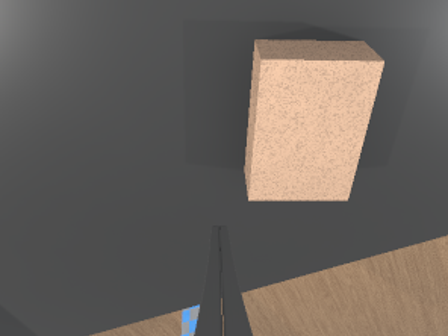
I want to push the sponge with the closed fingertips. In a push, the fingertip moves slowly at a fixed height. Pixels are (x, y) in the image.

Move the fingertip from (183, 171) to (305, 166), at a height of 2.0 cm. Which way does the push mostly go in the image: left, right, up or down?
right

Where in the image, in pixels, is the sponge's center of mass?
(303, 124)

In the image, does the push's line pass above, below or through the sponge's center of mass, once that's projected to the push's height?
Below it

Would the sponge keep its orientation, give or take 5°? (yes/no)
no
